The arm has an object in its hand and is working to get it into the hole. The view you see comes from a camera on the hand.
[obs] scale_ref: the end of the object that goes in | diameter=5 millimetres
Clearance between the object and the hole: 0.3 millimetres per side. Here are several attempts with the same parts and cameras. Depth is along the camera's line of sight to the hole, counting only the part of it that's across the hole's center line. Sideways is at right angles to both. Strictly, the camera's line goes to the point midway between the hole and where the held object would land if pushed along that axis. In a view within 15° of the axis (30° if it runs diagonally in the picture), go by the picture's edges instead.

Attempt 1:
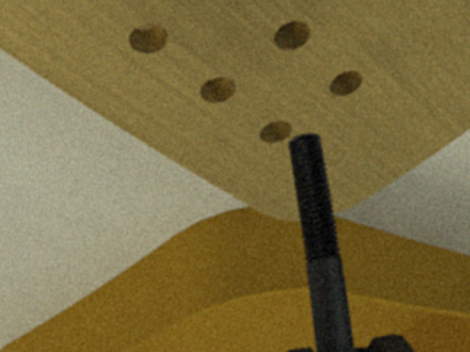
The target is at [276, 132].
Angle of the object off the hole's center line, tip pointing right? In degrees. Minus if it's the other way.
6
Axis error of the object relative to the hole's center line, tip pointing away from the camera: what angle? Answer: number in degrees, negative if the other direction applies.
-15
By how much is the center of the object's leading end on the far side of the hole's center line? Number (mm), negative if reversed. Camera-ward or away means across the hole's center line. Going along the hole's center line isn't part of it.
-10
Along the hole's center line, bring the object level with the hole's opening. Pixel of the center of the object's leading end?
[287, 87]

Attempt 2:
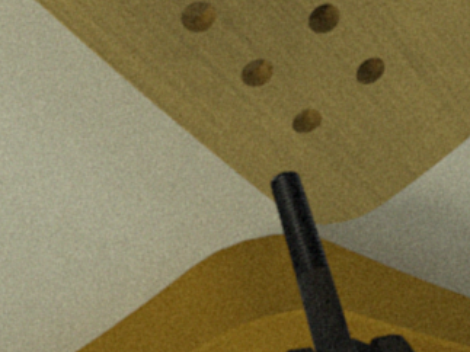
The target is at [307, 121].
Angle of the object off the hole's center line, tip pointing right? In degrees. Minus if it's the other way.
2
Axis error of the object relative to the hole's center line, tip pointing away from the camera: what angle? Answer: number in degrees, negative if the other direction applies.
-5
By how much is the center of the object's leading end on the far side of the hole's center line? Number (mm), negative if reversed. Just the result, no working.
-5
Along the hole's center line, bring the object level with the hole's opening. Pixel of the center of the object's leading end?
[262, 118]

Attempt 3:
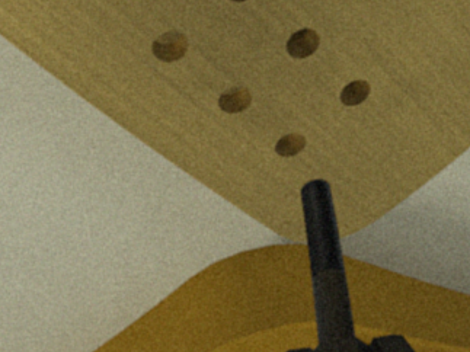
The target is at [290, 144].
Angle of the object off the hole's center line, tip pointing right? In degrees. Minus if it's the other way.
8
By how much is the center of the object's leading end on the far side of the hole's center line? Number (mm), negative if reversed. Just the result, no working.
0
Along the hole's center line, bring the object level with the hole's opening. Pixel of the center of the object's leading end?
[296, 141]

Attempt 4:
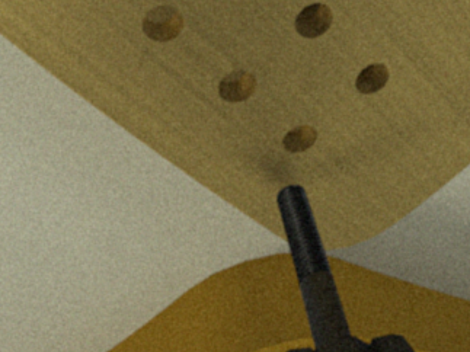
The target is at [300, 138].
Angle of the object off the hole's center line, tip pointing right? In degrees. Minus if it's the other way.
2
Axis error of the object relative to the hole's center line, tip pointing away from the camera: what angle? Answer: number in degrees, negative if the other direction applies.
2
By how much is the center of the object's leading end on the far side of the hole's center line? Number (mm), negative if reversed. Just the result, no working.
9
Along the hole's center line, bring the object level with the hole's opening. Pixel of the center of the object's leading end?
[287, 184]

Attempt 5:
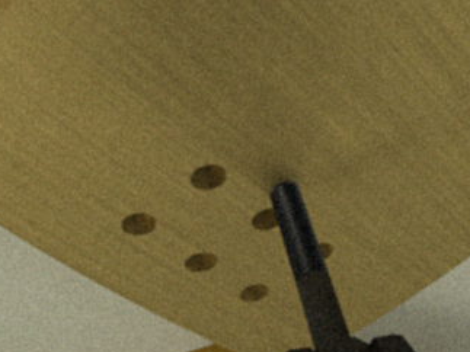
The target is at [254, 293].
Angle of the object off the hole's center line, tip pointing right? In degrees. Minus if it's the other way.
0
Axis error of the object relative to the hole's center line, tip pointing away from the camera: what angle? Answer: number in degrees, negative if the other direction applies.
0
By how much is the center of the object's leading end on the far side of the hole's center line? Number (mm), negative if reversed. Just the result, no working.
-26
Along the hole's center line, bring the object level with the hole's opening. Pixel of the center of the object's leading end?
[283, 190]

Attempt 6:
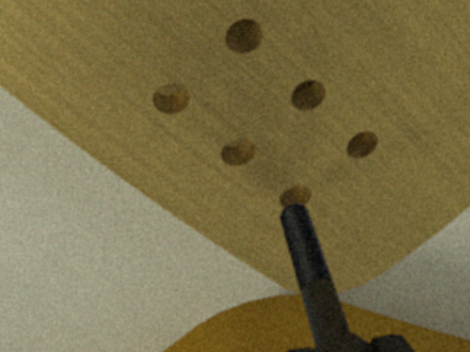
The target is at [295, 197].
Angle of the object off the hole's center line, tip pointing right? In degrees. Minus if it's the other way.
0
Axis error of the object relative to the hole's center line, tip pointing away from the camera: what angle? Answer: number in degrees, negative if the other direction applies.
7
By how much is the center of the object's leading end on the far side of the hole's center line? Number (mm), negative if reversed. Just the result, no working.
-1
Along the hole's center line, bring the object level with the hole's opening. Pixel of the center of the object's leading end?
[287, 195]

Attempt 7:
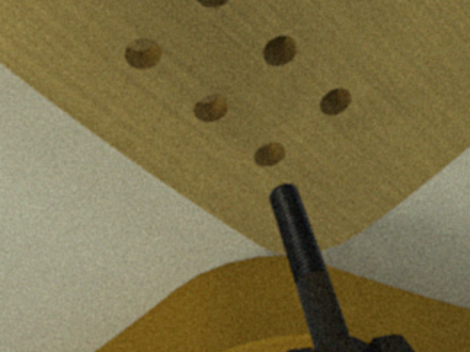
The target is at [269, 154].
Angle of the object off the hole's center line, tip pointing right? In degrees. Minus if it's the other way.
0
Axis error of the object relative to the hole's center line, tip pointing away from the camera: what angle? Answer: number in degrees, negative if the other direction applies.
0
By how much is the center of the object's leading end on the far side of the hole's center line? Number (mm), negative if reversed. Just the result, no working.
0
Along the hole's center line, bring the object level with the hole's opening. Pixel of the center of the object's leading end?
[269, 154]
